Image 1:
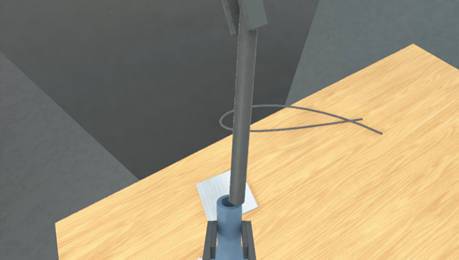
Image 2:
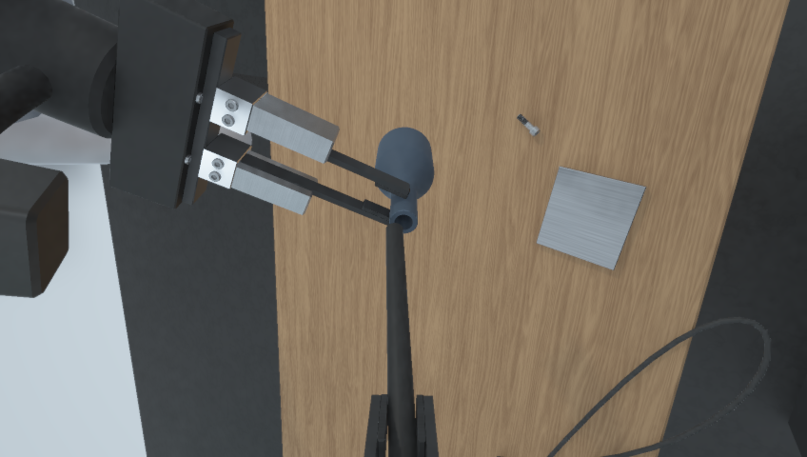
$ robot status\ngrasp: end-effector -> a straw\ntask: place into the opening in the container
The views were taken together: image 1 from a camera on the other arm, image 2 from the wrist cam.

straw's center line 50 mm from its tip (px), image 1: (242, 115)
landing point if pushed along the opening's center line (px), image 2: (394, 226)
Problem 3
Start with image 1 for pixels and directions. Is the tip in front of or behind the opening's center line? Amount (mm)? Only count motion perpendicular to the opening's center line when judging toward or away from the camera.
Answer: in front, 3.3 mm
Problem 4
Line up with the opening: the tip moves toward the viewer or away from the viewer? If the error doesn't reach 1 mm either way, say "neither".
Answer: away
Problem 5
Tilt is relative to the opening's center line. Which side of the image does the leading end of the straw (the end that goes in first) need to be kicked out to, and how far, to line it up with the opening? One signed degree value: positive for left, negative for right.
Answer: -3°
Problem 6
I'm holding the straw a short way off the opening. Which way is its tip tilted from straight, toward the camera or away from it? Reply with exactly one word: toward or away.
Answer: toward
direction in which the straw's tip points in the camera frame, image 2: [-0.04, -0.63, 0.77]
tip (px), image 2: (394, 229)
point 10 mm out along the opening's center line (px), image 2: (403, 233)
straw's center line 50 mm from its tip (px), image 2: (397, 304)
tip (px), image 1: (236, 200)
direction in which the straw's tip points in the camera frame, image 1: [-0.05, 0.98, 0.19]
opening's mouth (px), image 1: (229, 201)
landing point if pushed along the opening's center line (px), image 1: (236, 205)
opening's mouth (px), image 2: (403, 222)
